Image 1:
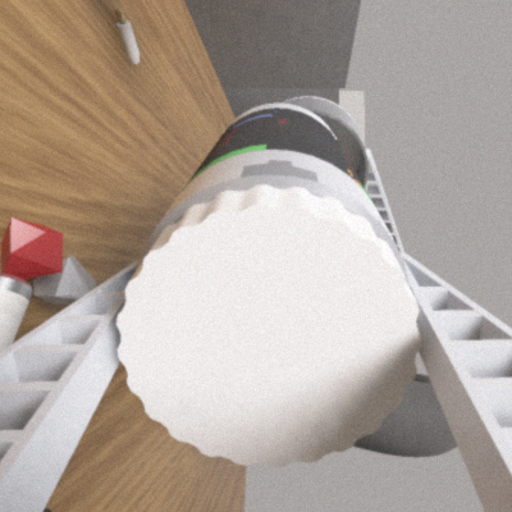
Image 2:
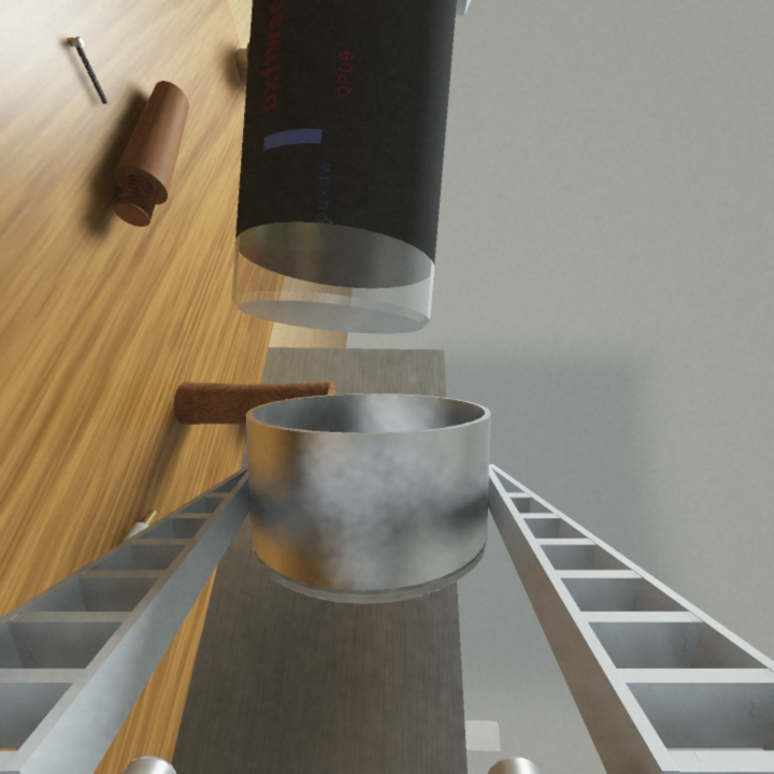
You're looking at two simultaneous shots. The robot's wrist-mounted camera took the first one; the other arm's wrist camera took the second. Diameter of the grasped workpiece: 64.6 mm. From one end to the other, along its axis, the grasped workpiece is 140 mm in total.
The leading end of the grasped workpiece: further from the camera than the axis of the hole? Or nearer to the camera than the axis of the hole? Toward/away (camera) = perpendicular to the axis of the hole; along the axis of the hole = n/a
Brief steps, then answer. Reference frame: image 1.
Image 1: leading end at (278,165), hole at (305,170)
Image 2: leading end at (333,320), hole at (370,407)
Let g be the gap along the axis, d the offset away from image 1's camera, and s the offset to the right in image 1
s ≈ -15.1 mm
In image 1 it looks -1.2 mm out along the axis: 0.35 g + 0.93 d + 0.08 s = -1.2
In image 2 it looks 29.5 mm out along the axis: 0.99 g - 0.15 d - 0.04 s = 29.5
Solving: g = 27.6 mm, d = -10.4 mm
Answer: nearer
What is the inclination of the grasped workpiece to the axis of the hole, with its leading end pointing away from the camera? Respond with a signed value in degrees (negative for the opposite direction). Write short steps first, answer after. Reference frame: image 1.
Leading end at (278,165)
50 mm back along its center line: (276,198)
If it were straight, that would be at (267,207)
The difference has a component of 10.4 px nearer to the camera
At about 2.25 px/mm, that's 10.4 / 2.25 = 4.6 mm
Its rear end leans asin(4.6 / 50) = 5° that way, so its leading end points further from the camera
Answer: +5
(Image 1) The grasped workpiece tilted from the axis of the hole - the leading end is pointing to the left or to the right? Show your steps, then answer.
Leading end at (278,165)
50 mm back along its center line: (276,198)
If it were straight, that would be at (267,207)
The difference has a component of 8.0 px to the right
At about 2.48 px/mm, that's 8.0 / 2.48 = 3.2 mm
Its rear end leans asin(3.2 / 50) = 4° that way, so its leading end points to the left
Answer: left
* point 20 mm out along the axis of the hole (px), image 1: (304,183)
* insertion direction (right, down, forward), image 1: [0.08, -0.34, 0.94]
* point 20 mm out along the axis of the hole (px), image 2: (370,342)
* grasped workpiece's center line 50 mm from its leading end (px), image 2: (345,171)
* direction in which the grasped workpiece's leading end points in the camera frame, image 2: [-0.08, 1.00, 0.02]
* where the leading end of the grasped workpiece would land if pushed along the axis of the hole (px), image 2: (335,401)
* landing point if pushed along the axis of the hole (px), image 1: (282,149)
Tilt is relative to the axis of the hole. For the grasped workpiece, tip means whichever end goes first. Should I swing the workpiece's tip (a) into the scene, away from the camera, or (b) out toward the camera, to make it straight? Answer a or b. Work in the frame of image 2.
a
